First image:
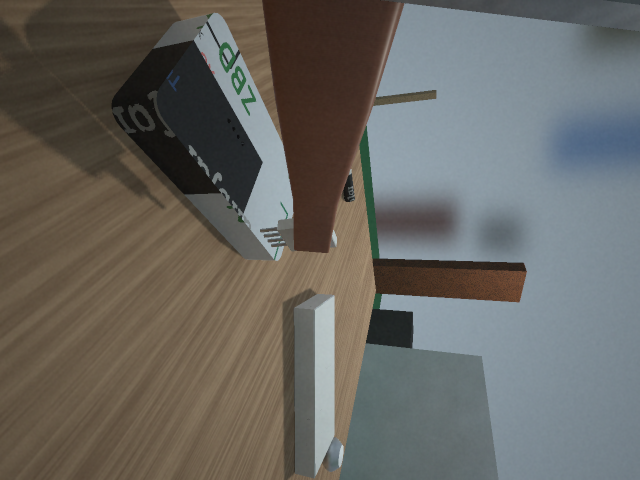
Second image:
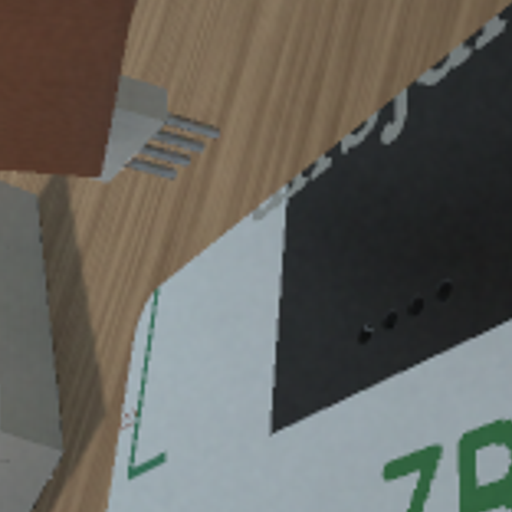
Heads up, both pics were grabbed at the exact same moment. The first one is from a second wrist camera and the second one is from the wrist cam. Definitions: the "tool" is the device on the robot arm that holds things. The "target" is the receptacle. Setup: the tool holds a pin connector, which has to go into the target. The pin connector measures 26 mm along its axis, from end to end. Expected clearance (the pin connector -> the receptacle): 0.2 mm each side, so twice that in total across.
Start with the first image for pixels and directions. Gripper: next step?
Swing the pin connector's tail end 6 degrees down in the image and 5 degrees toward the camera, pivoting on its leading end. Shift the pin connector 39.4 mm up in the image and 0.9 mm toward the camera. Then guide it straight in.
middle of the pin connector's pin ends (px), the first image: (266, 238)
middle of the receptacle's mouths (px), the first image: (236, 132)
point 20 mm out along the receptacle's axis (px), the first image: (285, 127)
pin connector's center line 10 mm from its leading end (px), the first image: (290, 235)
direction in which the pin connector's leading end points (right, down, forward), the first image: [-0.97, 0.10, 0.24]
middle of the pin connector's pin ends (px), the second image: (195, 154)
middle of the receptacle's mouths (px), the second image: (401, 313)
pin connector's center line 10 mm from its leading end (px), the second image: (118, 132)
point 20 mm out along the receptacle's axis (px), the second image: (195, 232)
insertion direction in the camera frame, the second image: [0.90, 0.36, 0.25]
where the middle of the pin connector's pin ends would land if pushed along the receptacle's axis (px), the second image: (257, 179)
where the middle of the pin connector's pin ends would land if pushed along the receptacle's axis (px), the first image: (246, 238)
